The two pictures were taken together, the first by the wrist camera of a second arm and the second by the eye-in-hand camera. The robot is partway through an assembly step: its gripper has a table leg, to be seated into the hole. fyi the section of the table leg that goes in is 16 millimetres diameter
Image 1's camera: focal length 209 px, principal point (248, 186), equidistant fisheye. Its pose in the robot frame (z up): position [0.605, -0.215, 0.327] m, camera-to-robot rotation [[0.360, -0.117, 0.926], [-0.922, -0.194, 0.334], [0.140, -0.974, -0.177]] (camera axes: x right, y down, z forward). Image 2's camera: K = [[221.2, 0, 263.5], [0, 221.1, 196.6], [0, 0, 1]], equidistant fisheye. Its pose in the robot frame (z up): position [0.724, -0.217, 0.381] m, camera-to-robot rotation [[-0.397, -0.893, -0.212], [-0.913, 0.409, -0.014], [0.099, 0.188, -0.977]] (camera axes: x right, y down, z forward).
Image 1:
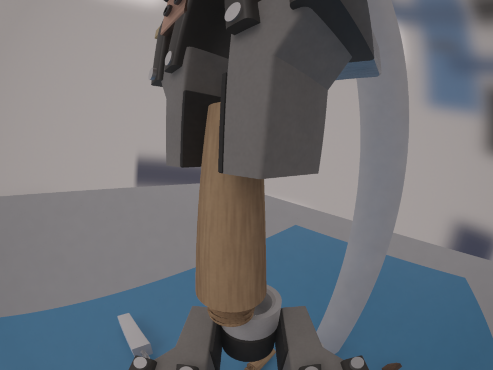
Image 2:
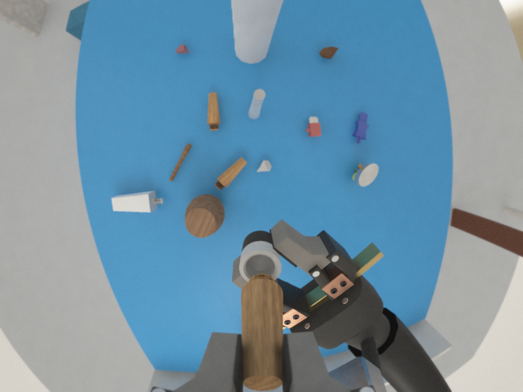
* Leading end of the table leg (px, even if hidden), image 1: (231, 312)
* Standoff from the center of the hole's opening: 0.1 mm
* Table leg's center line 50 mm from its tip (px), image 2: (262, 354)
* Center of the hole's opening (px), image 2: (260, 268)
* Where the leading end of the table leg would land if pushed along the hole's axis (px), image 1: (231, 312)
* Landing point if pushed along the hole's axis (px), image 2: (262, 283)
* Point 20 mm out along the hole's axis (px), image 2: (260, 290)

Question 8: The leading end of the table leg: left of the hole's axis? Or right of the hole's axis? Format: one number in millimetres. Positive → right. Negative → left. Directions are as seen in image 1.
-6.8

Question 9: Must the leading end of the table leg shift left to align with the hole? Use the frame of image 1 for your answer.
No

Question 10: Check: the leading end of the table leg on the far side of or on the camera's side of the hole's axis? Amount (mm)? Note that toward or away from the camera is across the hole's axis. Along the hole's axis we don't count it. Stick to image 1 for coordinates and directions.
Camera's side, 8.0 mm
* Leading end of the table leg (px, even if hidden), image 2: (262, 283)
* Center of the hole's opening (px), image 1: (250, 298)

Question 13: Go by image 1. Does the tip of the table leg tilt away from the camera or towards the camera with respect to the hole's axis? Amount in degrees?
0 degrees

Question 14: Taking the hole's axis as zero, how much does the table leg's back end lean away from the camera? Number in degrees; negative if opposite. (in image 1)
0
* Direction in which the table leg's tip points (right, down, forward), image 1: [-0.04, 0.99, 0.16]
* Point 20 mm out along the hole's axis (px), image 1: (252, 252)
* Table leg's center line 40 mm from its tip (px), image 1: (231, 198)
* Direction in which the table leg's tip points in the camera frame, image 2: [-0.01, -0.25, 0.97]

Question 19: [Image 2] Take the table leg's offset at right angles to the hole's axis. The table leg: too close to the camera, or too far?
Too far
